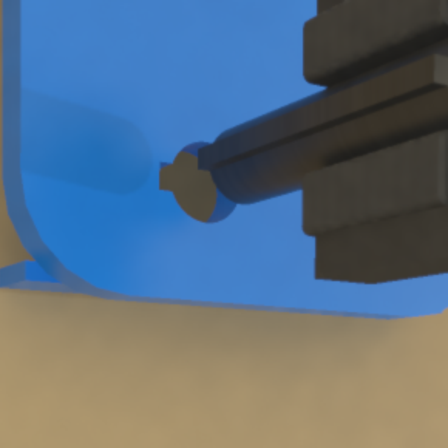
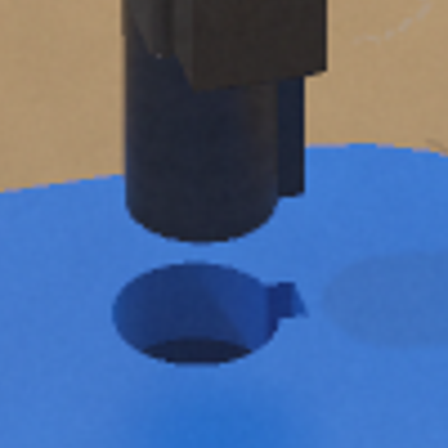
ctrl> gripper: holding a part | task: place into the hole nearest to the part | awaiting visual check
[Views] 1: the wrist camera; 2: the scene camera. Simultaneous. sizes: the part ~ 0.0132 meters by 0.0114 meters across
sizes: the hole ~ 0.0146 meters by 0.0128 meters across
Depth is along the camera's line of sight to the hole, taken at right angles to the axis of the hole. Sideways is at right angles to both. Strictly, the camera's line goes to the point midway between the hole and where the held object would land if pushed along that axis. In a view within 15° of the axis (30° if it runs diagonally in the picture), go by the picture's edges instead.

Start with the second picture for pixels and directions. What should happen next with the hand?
It's lined up and straight, so push it straight in.
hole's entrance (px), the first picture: (206, 182)
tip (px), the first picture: (242, 166)
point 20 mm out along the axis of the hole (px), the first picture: (275, 158)
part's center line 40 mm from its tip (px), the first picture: (417, 105)
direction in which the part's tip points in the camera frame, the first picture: [-0.56, -0.03, 0.83]
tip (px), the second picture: (200, 197)
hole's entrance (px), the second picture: (195, 313)
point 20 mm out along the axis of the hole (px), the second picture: (193, 107)
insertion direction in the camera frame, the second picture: [0.15, 0.81, 0.56]
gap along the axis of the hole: 12 mm
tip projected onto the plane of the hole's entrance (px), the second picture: (202, 315)
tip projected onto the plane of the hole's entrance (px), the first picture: (203, 179)

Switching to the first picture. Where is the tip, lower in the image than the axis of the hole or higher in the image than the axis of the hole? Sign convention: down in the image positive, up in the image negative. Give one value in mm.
0
